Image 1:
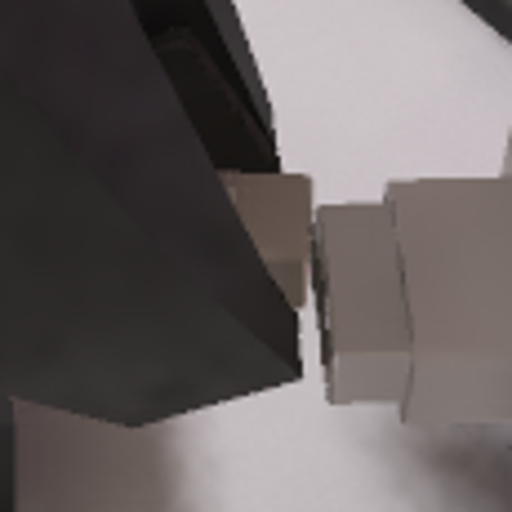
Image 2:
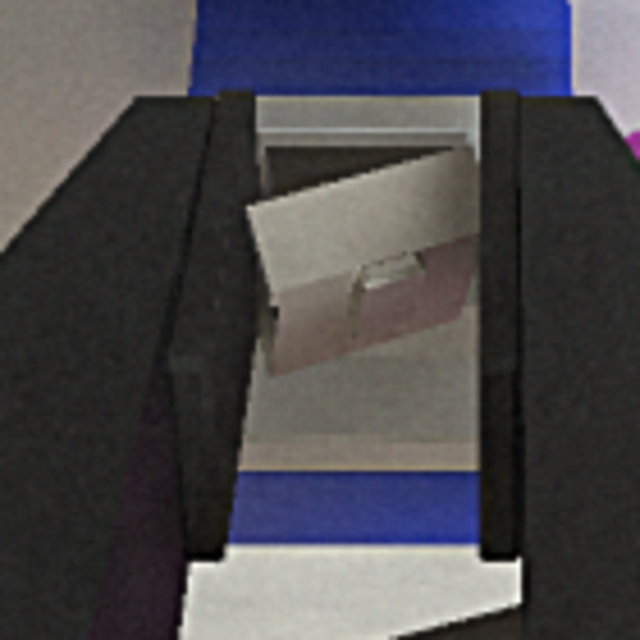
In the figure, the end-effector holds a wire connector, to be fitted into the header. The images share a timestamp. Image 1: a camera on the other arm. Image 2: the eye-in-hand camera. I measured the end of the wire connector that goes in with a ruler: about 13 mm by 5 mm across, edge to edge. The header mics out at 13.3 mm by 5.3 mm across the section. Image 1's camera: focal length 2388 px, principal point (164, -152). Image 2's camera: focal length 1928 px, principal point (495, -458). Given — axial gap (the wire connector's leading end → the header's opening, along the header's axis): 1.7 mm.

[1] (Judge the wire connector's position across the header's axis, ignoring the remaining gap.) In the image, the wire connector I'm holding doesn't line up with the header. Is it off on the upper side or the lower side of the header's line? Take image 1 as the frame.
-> upper
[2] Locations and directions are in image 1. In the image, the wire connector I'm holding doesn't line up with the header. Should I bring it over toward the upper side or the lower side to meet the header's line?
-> lower
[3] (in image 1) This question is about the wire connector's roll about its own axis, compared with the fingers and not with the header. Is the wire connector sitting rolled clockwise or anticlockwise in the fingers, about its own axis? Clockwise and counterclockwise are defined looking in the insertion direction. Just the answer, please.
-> Anticlockwise
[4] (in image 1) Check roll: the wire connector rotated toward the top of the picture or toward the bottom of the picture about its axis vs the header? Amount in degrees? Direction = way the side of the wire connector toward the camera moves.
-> Up, 19.9°
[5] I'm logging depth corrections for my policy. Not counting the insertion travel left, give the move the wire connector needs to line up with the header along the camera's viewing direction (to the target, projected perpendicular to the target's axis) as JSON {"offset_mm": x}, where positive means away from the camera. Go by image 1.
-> {"offset_mm": 7.6}
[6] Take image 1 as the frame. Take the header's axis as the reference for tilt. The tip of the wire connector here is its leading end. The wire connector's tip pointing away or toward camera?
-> toward
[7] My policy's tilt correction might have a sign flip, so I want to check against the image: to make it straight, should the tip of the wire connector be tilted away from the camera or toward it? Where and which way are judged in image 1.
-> The tip should be tilted away from the camera.
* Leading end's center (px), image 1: (310, 240)
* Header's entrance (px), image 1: (320, 303)
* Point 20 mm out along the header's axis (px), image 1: (97, 310)
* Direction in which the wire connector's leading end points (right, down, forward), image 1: [1.00, 0.02, -0.09]
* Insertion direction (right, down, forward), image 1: [1.00, -0.02, 0.07]
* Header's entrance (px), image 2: (357, 183)
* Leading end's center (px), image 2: (354, 313)
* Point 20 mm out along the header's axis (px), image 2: (339, 61)
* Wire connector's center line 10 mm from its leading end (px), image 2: (368, 247)
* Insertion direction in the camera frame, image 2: [0.00, 0.63, 0.77]
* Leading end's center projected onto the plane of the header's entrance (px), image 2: (355, 321)
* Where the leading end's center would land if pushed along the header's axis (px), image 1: (328, 240)
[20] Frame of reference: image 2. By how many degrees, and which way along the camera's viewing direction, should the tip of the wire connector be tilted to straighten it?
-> 3.3° away from the camera
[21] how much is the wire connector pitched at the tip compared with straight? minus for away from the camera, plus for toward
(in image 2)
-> +3.3°
